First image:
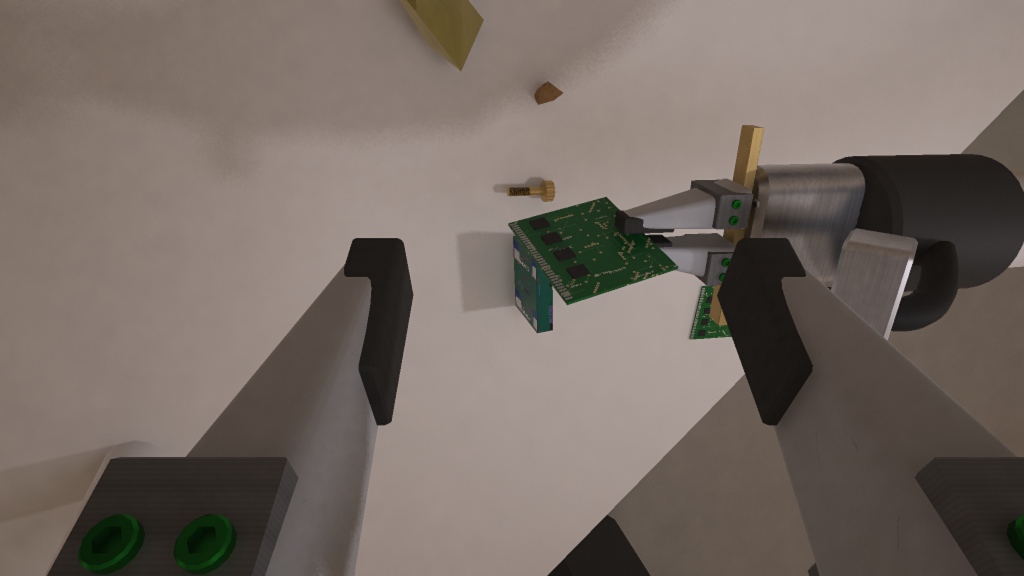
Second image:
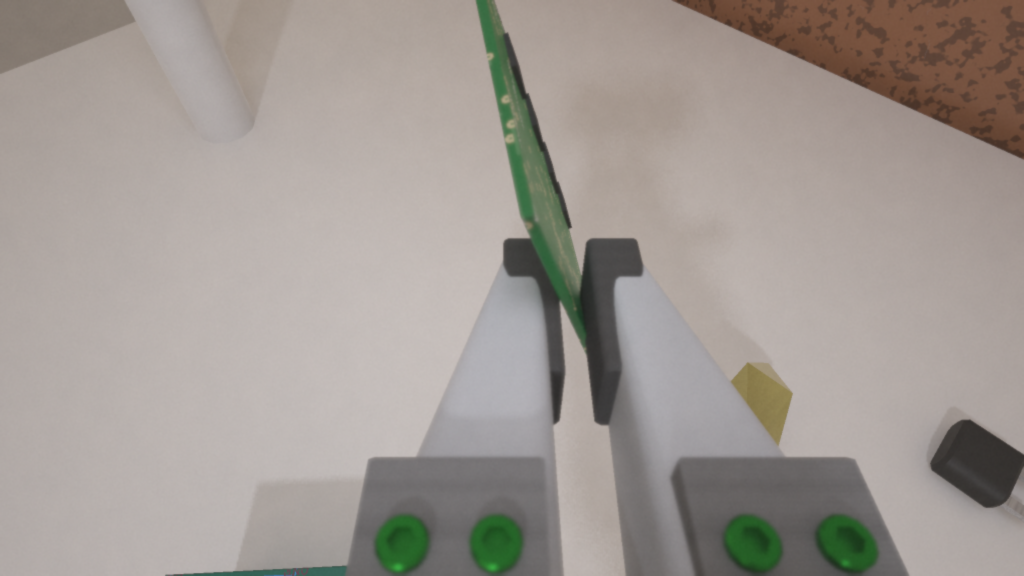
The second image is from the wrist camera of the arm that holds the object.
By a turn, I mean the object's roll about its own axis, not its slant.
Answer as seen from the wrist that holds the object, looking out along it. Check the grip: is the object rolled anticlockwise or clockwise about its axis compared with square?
Anticlockwise
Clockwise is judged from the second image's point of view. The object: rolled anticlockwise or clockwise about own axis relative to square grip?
Anticlockwise
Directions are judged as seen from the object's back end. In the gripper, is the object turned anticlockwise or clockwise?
Anticlockwise
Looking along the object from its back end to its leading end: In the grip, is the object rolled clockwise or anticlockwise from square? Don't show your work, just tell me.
Anticlockwise
